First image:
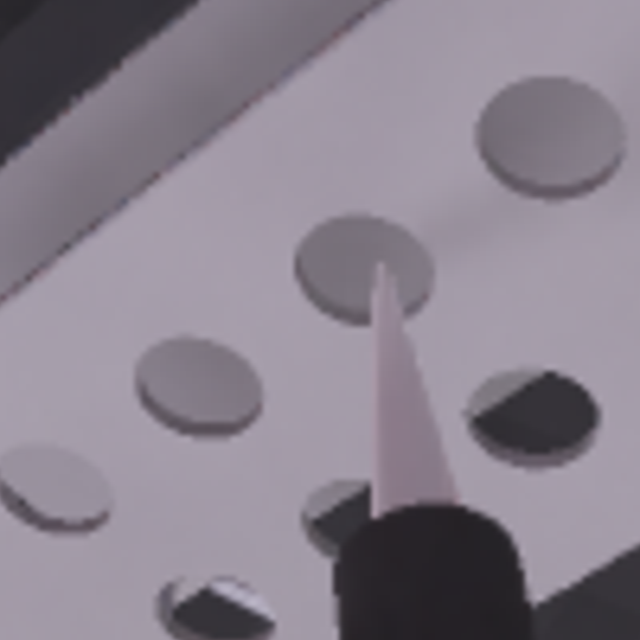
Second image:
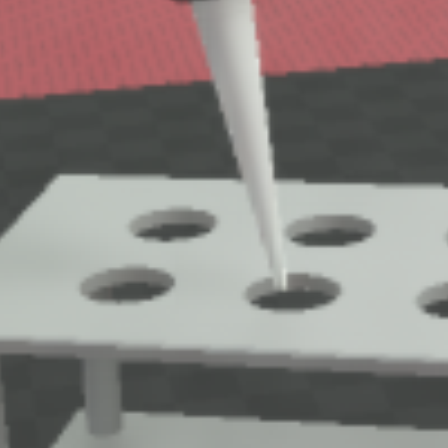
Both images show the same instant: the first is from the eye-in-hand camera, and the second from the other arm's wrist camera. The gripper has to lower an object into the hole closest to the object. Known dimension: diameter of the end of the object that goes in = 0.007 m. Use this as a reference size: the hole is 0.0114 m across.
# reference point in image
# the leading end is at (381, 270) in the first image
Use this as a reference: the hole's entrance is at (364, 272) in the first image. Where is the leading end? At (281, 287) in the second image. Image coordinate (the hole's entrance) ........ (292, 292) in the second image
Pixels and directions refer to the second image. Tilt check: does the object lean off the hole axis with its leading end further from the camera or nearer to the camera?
Nearer
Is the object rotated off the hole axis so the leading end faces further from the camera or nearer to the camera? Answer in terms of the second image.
Nearer
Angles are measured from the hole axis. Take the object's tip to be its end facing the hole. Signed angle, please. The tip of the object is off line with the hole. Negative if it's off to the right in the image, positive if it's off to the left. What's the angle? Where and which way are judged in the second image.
-9°
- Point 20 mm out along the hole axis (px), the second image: (284, 127)
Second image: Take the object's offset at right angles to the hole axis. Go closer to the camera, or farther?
Closer.
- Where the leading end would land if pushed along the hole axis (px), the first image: (382, 268)
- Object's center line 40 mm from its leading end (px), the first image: (434, 616)
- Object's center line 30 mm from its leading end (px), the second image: (228, 33)
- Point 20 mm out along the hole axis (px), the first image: (329, 437)
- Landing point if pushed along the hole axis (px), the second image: (281, 289)
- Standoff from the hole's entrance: 0.3 mm
